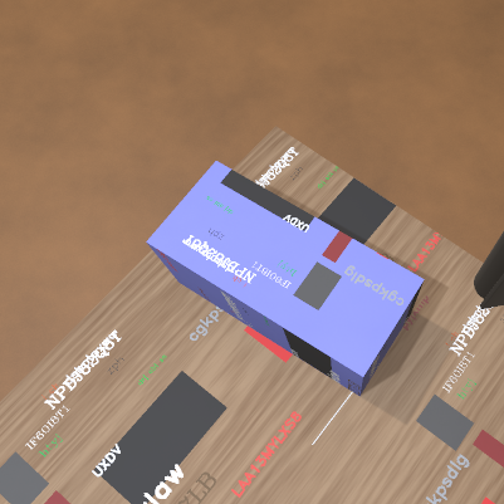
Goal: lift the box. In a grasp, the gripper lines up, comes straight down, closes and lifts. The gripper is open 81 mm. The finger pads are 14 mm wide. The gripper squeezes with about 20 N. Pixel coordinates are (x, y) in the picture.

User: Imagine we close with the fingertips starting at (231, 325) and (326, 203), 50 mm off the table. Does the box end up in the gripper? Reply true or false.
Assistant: true
